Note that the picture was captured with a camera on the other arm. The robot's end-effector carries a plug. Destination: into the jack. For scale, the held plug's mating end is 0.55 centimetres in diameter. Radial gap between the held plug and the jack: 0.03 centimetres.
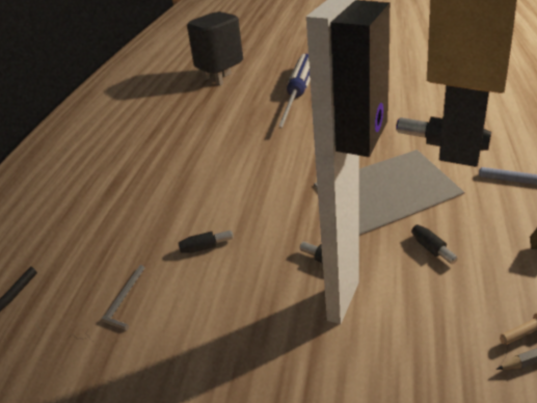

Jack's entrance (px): [379, 117]
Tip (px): [397, 124]
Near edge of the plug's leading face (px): [395, 124]
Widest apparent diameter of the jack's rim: 18 px
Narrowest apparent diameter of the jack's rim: 4 px
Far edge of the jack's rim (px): [381, 117]
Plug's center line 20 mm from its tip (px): [455, 134]
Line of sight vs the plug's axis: 78°
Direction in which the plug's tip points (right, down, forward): [-0.93, -0.17, 0.32]
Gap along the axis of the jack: 6.7 mm
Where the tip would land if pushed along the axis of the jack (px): [377, 121]

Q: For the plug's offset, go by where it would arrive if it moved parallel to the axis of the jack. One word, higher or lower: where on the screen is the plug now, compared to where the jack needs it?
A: lower

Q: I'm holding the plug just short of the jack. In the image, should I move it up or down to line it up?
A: up
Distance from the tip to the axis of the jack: 1.9 mm
